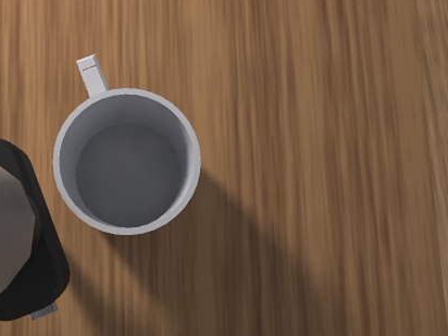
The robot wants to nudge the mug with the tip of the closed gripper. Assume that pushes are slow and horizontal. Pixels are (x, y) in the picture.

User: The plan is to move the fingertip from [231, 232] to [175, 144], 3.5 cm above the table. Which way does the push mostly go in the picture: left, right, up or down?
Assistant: up

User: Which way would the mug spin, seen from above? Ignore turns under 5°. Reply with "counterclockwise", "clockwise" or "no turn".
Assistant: counterclockwise
